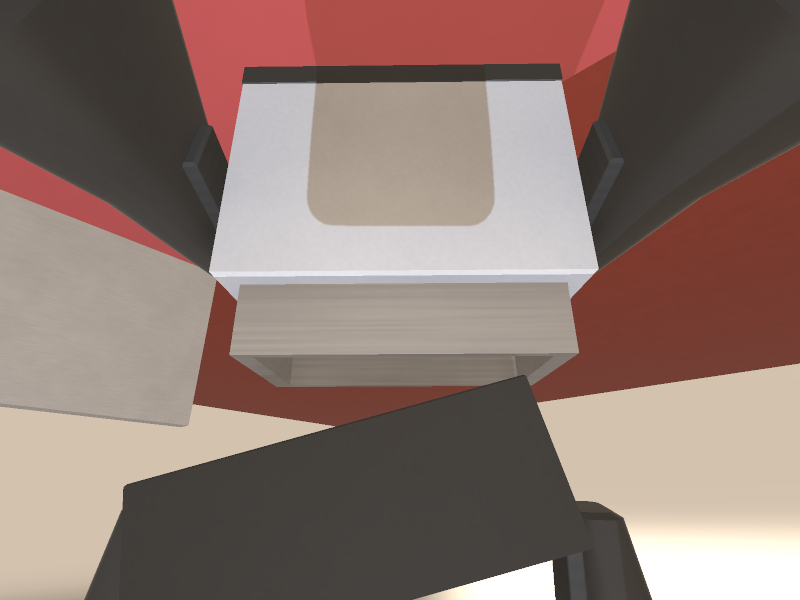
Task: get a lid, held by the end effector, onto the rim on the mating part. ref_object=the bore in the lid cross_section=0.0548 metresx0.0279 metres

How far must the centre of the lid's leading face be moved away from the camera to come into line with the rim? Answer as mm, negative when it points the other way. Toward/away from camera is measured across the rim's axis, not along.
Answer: -0.9
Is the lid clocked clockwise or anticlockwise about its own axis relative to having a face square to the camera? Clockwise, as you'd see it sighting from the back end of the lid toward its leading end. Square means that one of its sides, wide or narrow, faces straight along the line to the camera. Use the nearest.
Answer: Anticlockwise
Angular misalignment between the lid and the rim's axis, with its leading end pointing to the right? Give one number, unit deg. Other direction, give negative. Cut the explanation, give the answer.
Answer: -14
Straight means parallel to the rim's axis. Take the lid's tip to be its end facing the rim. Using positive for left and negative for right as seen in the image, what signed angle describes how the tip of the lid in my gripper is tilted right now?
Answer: 14°
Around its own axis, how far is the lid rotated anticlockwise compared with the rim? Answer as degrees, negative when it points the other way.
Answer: 5
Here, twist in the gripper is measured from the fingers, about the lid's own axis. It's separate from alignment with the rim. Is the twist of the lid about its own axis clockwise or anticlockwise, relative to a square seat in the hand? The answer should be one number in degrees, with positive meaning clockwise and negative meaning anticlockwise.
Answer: -1
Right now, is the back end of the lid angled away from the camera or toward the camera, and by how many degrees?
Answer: Toward the camera, 6 degrees
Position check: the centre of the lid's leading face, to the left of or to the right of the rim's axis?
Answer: Left
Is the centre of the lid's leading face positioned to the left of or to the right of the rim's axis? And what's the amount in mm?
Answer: 9.4 mm left
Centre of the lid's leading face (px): (349, 443)
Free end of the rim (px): (403, 372)
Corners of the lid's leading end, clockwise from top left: (123, 484), (525, 373), (501, 414), (227, 491)
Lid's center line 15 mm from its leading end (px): (367, 540)
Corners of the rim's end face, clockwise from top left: (229, 355), (579, 353), (531, 385), (276, 387)
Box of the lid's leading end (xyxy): [123, 373, 525, 491]
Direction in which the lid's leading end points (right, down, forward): [-0.24, -0.86, 0.44]
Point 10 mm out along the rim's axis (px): (404, 430)
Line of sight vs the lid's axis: 80°
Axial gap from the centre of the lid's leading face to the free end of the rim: 12.0 mm
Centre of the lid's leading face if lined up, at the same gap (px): (404, 442)
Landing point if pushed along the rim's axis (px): (351, 373)
